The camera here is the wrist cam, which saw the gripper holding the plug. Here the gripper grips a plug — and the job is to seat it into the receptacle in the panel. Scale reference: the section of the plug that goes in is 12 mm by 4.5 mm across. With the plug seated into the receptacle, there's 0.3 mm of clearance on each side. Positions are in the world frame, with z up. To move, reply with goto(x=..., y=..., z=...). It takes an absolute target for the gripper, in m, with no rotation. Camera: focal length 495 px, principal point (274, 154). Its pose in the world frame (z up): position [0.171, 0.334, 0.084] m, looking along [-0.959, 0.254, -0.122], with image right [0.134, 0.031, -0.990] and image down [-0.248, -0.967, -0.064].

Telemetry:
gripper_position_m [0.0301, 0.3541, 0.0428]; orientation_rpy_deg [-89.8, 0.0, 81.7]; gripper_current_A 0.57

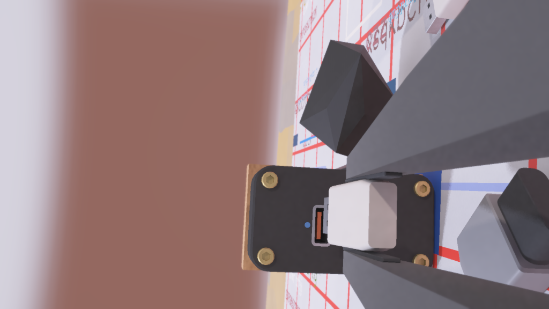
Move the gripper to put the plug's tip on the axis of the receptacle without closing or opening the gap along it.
goto(x=0.0296, y=0.3504, z=0.0428)
